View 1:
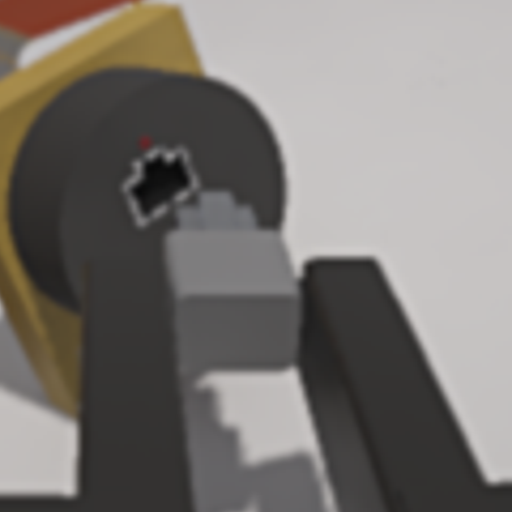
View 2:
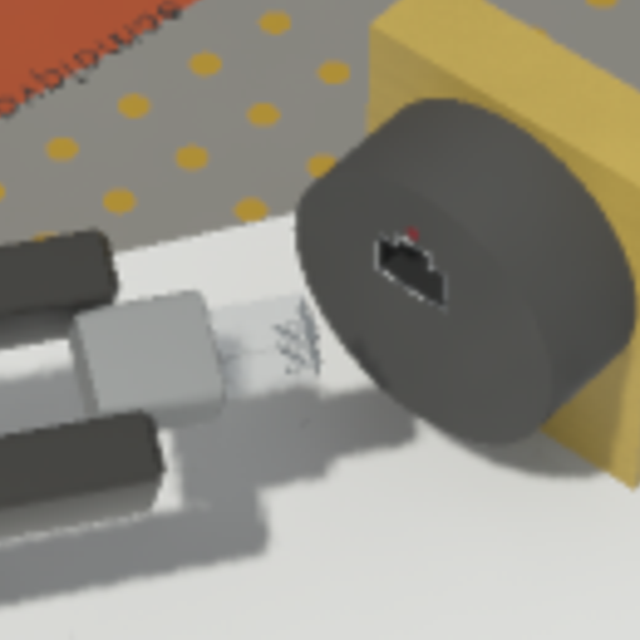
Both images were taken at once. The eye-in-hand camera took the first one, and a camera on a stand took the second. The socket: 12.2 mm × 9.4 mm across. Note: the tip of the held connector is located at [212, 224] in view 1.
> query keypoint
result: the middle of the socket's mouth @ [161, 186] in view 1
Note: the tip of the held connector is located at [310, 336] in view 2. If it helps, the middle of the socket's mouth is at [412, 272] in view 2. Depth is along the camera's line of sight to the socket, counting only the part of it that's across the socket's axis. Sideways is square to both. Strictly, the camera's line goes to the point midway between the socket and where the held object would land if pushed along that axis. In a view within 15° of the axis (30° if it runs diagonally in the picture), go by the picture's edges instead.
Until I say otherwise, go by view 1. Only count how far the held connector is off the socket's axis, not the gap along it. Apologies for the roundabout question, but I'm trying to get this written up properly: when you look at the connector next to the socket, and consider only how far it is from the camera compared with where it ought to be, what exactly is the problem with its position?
It's too close to the camera
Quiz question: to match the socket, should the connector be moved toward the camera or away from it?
Away from it
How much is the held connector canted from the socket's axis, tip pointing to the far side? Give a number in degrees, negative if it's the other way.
26.3
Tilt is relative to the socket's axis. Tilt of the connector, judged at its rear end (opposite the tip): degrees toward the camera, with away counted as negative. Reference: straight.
26.3°
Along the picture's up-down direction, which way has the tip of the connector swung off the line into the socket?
Upward
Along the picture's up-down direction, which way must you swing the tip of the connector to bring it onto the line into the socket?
Downward
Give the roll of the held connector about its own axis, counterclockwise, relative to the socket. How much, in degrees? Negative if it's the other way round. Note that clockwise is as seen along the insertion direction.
-21.7
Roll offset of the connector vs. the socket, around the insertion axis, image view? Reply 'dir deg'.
cw 21.7
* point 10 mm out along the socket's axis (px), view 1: [196, 196]
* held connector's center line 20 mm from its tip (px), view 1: [225, 284]
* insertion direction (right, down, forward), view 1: [-0.51, -0.16, 0.85]
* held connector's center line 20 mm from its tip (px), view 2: [176, 360]
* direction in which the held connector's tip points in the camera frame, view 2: [0.98, -0.17, 0.10]
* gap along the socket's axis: 18.3 mm
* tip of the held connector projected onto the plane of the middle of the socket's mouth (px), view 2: [392, 265]
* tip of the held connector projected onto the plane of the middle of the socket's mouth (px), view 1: [147, 202]
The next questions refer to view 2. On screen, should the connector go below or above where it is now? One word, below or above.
below
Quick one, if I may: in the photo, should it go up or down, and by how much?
Down, 2.7 mm
